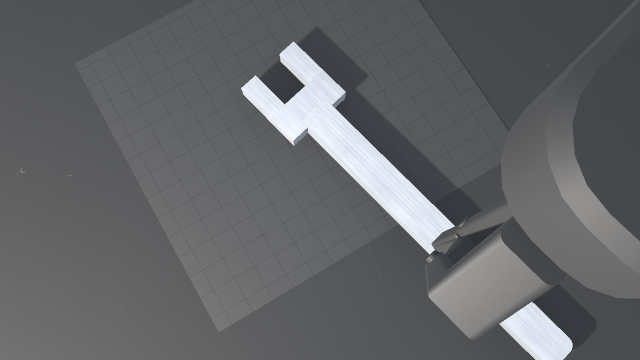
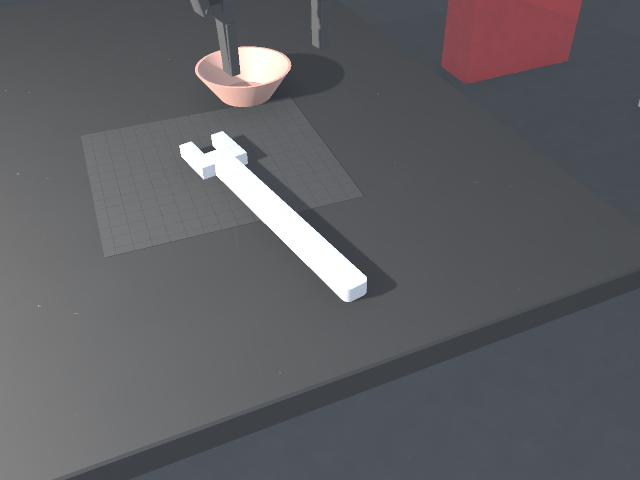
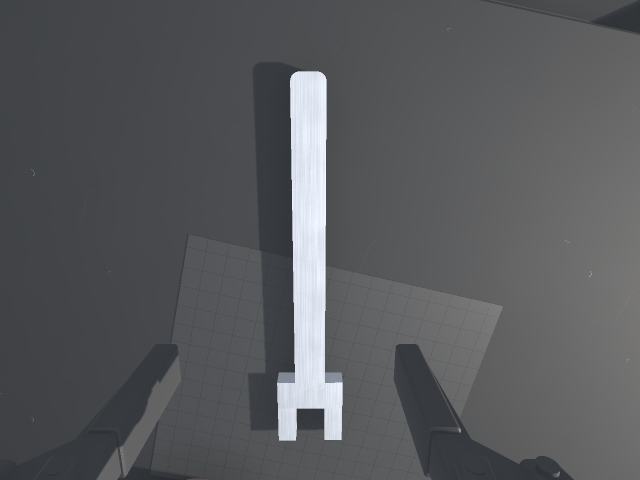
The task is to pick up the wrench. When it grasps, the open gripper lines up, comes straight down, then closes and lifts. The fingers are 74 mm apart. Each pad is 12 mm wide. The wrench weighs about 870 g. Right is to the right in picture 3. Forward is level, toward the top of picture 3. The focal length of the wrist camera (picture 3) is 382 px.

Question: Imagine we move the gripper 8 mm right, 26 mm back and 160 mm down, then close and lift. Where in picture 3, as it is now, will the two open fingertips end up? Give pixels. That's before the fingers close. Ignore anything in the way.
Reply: (265, 276) and (361, 276)

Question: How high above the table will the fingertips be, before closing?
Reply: 6 mm

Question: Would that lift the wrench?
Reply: Yes

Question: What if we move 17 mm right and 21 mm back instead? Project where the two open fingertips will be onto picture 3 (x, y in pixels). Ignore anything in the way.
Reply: (232, 414) and (438, 413)

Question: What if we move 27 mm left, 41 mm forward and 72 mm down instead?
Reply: (169, 208) and (317, 209)

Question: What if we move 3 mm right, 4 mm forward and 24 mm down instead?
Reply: (207, 320) and (391, 321)

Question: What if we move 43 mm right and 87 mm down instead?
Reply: (309, 276) and (439, 276)

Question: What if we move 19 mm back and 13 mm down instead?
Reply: (195, 387) and (385, 387)

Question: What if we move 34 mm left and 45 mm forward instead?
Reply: (56, 234) and (292, 235)

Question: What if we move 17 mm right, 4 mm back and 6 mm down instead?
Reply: (234, 363) and (437, 363)
